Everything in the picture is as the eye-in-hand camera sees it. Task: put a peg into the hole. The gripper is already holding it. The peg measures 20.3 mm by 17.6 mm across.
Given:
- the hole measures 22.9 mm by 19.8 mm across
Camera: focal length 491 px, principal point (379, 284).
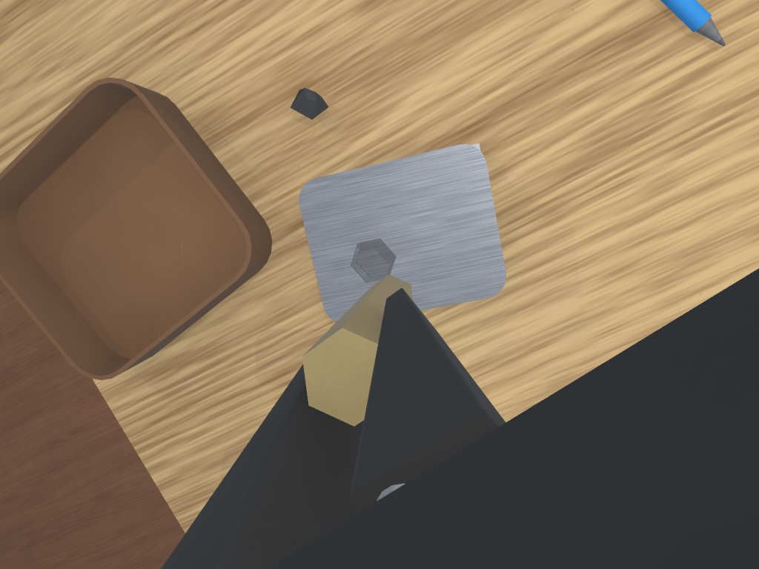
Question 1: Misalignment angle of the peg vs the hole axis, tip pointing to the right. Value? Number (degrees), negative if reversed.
-1

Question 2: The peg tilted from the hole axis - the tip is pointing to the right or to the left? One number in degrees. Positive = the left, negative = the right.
1

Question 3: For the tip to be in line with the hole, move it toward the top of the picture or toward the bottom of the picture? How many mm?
11.3 mm up

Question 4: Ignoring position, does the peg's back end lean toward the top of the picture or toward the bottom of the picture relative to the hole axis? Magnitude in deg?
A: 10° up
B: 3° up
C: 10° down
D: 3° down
B

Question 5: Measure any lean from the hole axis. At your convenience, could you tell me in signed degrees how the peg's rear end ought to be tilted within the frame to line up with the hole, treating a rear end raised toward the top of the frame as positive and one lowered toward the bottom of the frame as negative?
-3°

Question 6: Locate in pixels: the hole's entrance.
(373, 260)

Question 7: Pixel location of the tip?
(391, 298)

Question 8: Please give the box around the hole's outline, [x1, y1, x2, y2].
[351, 238, 395, 282]

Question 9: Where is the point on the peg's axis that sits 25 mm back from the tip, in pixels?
(386, 308)

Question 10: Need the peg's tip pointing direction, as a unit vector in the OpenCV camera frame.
[0.10, -0.12, 0.99]

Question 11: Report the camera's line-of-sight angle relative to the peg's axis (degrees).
9

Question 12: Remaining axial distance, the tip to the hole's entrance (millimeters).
Unclear from nearly end-on: roughly 16 to 41 mm. A side view would help.

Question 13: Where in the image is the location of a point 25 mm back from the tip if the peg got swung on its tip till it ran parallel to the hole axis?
(384, 312)

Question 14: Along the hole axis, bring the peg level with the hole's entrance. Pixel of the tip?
(398, 284)
